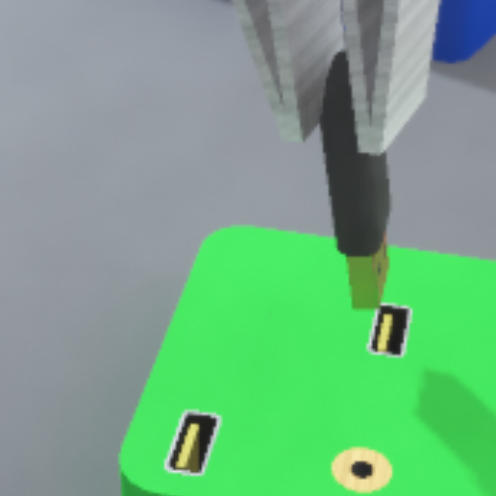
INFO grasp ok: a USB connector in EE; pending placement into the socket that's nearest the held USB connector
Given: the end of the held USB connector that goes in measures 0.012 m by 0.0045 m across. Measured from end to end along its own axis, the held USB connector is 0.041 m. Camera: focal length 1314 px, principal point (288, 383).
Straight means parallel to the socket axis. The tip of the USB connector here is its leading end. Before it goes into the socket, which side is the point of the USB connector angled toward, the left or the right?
It's angled toward the right.
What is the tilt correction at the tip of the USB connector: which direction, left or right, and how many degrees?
Left, 10°
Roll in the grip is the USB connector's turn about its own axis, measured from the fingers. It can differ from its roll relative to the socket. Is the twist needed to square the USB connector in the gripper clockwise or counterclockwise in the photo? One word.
clockwise
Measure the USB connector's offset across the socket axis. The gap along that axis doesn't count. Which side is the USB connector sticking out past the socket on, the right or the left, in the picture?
left
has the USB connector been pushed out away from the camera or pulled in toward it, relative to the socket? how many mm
pulled in toward the camera, 3.2 mm
